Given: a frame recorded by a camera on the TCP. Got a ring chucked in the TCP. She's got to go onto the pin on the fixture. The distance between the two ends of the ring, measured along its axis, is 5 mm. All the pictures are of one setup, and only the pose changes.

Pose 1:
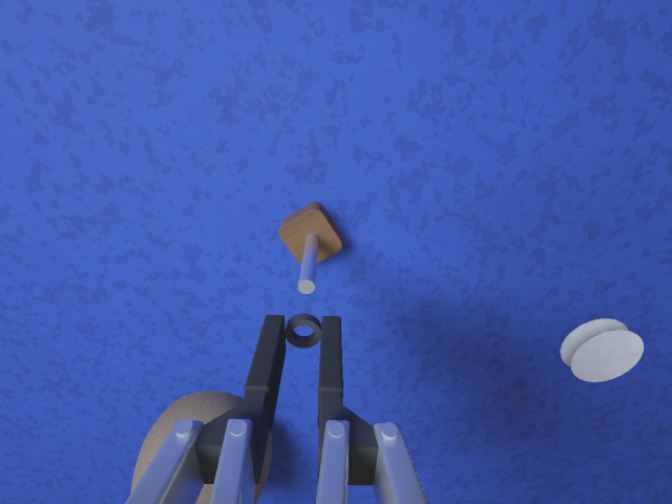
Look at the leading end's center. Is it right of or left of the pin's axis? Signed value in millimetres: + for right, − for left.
1.3
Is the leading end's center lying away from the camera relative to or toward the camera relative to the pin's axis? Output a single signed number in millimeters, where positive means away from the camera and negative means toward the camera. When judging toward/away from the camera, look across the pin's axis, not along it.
2.7
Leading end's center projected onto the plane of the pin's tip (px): (308, 291)

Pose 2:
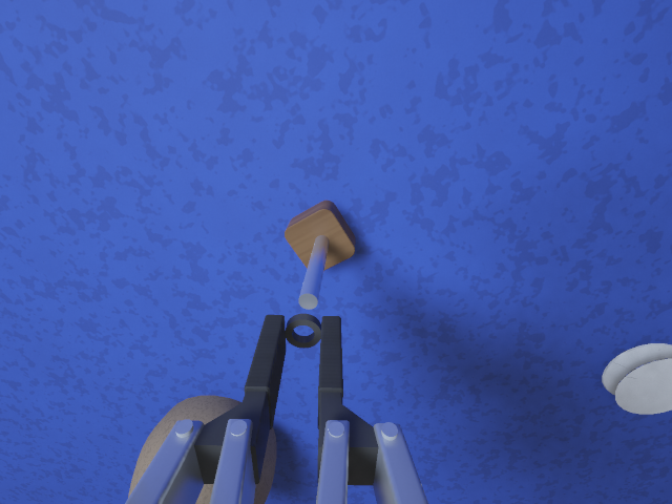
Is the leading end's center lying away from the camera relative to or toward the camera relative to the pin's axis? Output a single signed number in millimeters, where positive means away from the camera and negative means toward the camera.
9.8
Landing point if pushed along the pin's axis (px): (306, 318)
